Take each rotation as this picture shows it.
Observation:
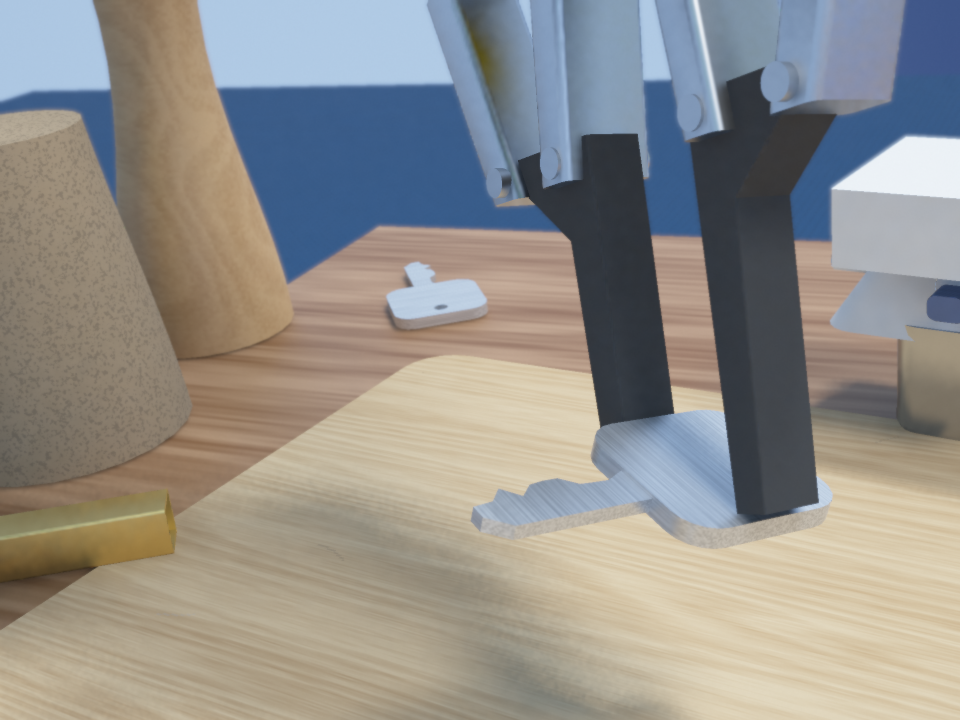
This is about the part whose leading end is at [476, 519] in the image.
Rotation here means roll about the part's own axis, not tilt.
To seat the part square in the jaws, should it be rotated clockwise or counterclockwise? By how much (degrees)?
32° counterclockwise
